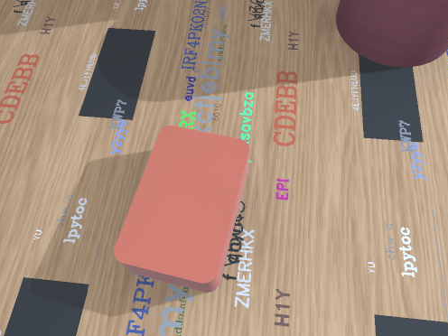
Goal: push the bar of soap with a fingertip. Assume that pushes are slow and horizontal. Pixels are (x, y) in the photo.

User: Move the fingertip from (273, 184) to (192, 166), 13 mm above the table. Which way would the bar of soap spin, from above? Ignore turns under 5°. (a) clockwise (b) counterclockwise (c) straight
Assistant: b
